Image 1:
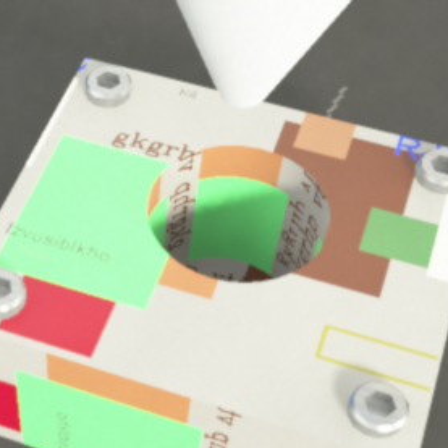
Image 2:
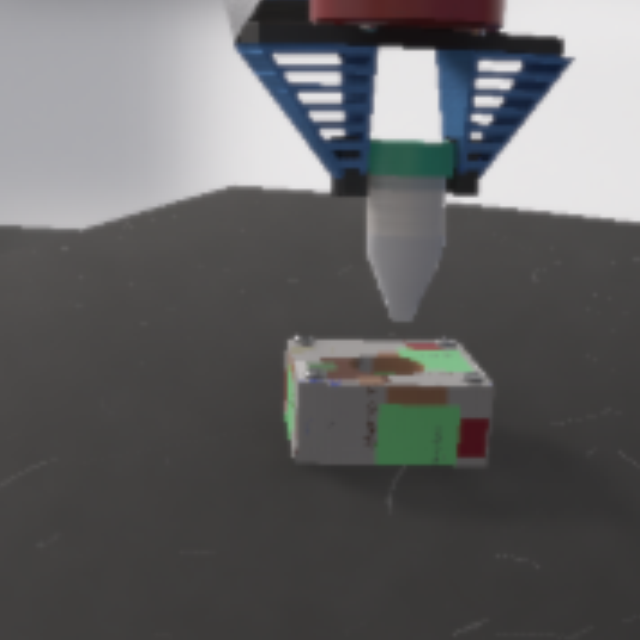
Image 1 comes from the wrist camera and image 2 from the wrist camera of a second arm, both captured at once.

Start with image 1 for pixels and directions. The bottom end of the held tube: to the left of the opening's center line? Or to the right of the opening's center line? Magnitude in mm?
Left, 2.0 mm
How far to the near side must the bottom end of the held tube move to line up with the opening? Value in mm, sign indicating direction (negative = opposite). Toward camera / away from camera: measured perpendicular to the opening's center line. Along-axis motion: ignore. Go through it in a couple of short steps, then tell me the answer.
Image 1: tip at (242,90), opening at (237,210)
Image 2: tip at (401,320), opening at (386,365)
Let g be the gap along the axis, d the offset away from image 1's camera, and s the offset to the right in image 1
s ≈ -2.0 mm
In image 1 it looks 14.1 mm out along the axis: 0.68 g + 0.74 d + 0.01 s = 14.1
In image 2 it looks 13.6 mm out along the axis: 0.96 g - 0.25 d - 0.09 s = 13.6
Solving: g = 15.3 mm, d = 5.0 mm
Final answer: 5.0
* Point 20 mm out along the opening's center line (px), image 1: (259,91)
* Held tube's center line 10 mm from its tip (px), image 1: (252,23)
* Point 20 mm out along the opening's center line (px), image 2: (390,301)
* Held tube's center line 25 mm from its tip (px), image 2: (404,237)
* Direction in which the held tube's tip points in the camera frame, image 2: [0.00, 0.96, 0.30]
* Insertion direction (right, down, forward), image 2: [0.00, 0.94, 0.34]
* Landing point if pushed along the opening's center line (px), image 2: (398,369)
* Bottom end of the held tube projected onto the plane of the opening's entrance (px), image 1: (227,179)
